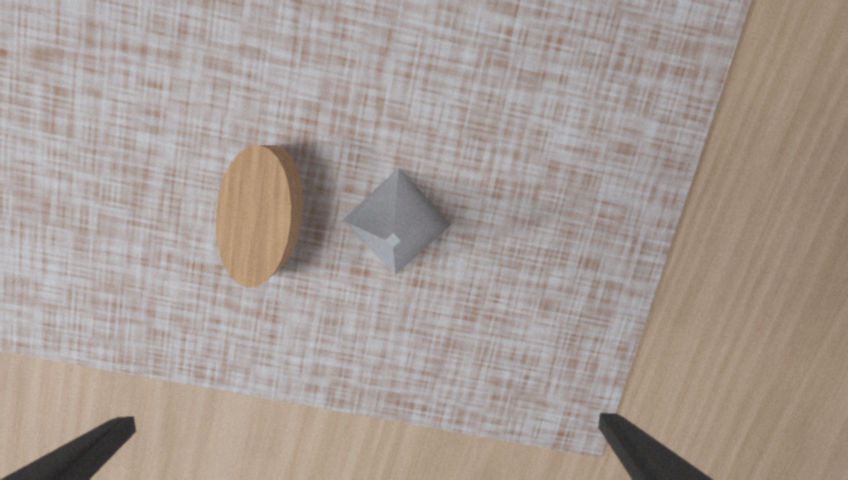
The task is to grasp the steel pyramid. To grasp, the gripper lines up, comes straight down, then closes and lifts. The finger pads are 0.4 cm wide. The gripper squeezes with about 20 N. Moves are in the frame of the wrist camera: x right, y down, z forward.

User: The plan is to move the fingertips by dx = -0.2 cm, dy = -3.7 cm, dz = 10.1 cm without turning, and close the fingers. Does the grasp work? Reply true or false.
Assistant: false
